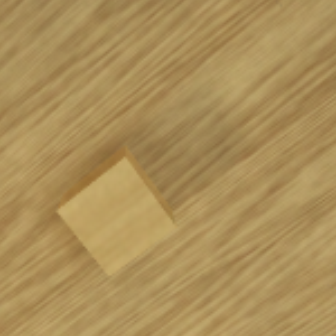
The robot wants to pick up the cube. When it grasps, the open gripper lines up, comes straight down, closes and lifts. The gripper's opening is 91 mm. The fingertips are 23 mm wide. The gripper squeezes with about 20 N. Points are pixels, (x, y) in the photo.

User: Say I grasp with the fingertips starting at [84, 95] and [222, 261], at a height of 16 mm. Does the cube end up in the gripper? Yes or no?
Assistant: Yes
